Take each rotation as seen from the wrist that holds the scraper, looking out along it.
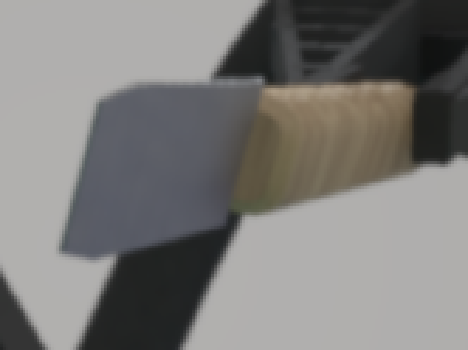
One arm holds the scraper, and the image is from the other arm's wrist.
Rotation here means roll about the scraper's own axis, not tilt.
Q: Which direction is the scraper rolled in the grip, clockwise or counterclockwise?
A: counterclockwise
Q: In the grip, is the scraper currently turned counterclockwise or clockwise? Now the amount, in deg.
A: 13 deg counterclockwise
